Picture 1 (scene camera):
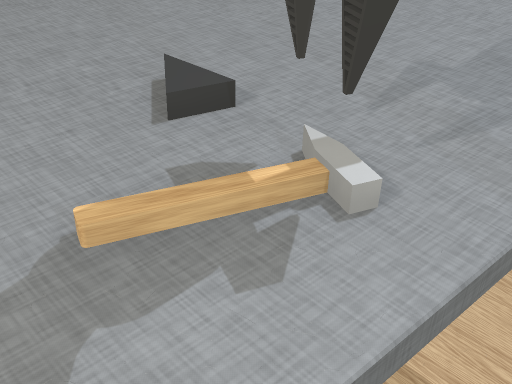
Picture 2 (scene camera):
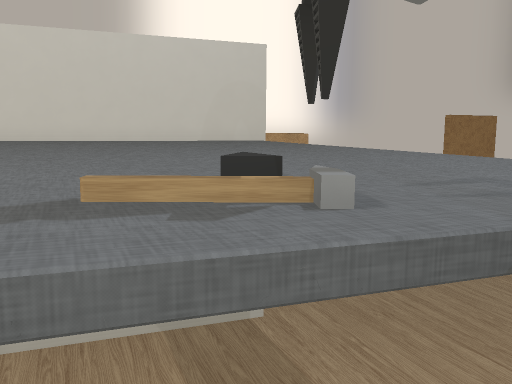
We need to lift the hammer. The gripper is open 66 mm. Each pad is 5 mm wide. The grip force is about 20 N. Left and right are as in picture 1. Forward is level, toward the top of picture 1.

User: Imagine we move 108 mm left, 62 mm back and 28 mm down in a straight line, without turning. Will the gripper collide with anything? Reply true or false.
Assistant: false
